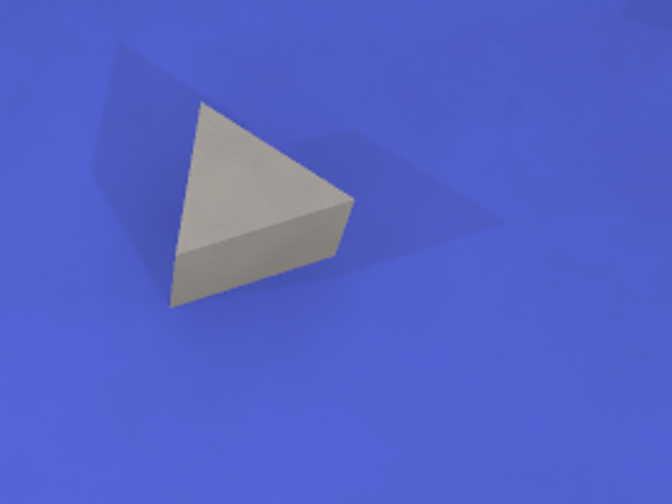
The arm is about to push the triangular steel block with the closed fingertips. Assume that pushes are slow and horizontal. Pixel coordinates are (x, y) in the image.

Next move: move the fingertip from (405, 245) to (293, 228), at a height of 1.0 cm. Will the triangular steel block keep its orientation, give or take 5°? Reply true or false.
true

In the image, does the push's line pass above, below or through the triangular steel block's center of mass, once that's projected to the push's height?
Through it

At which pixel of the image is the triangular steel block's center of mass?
(237, 213)

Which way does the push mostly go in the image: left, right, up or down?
left
